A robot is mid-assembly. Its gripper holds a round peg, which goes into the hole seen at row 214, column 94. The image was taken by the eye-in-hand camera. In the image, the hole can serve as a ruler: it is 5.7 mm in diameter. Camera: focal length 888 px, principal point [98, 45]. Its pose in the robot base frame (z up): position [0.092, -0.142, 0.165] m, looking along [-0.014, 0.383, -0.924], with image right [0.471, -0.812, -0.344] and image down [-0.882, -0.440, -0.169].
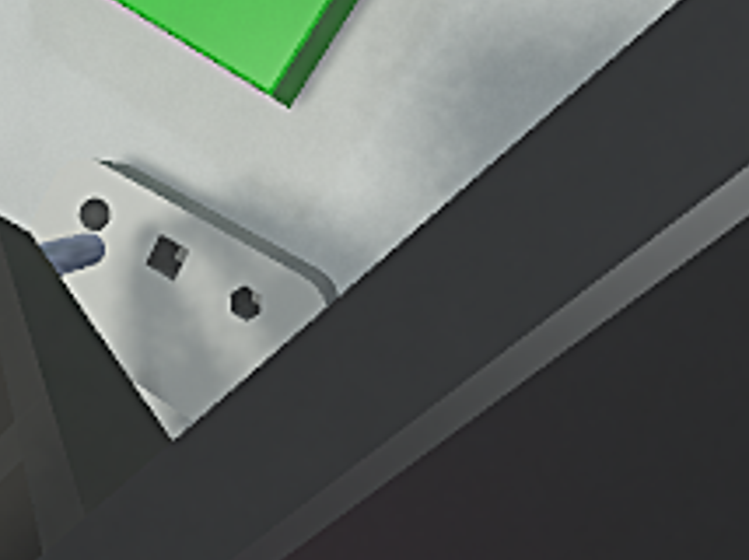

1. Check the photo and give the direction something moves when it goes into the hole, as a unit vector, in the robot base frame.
[0.00, 0.00, -1.00]

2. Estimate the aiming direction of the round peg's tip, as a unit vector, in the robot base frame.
[0.06, 0.02, -1.00]

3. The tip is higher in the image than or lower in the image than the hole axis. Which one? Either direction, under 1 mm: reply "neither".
lower

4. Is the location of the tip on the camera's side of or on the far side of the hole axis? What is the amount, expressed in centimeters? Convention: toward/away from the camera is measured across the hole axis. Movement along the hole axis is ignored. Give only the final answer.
camera's side, 0.68 cm

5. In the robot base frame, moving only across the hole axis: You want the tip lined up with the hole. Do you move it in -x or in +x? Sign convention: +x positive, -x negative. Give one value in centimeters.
+0.05

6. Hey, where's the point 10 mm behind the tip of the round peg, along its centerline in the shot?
[62, 256]

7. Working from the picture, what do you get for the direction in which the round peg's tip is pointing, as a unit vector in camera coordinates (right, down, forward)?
[0.36, 0.11, 0.93]

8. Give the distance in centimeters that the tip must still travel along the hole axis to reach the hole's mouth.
2.14 cm

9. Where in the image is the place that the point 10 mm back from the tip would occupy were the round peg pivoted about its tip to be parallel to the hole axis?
[63, 251]

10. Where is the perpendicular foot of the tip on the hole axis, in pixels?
[44, 215]

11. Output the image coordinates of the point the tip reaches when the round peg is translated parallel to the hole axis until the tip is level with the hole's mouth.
[134, 243]

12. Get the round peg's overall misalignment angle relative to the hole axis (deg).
4°
